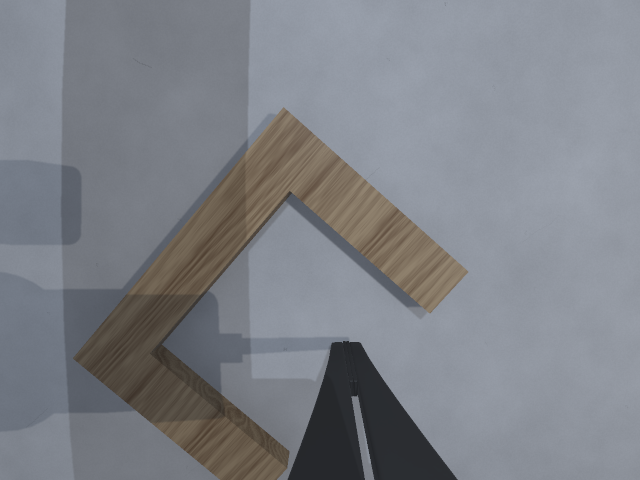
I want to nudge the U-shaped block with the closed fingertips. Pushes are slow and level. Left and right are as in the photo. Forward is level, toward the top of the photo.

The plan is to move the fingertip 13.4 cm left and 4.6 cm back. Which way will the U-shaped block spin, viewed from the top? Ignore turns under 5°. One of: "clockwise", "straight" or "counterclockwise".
clockwise

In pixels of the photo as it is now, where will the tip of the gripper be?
(97, 428)

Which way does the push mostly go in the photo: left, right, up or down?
left

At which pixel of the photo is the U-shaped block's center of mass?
(248, 294)
